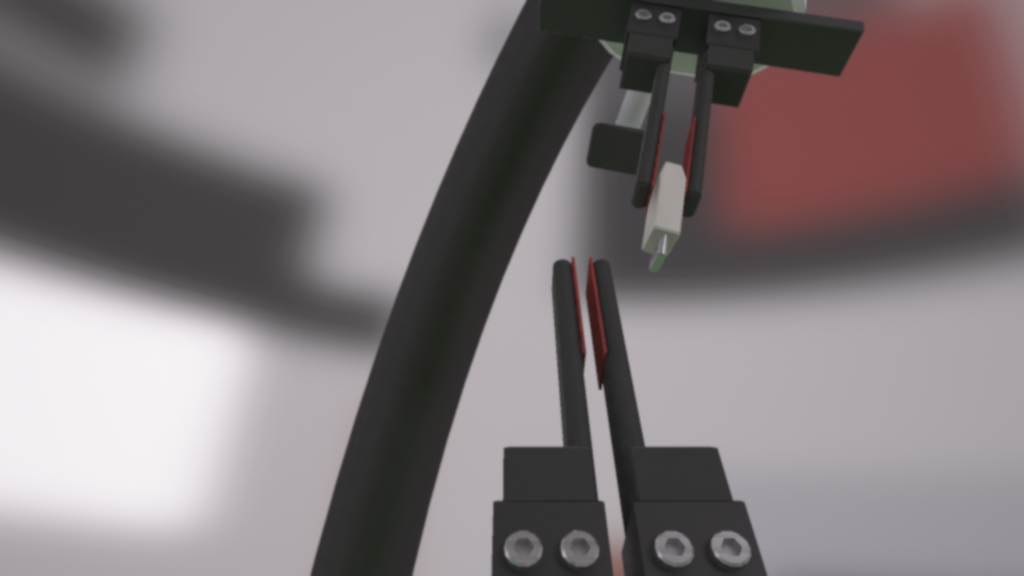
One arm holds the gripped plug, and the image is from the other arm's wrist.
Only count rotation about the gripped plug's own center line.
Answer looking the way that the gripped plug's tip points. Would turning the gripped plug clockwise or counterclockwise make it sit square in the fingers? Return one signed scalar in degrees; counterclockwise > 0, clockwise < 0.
-7
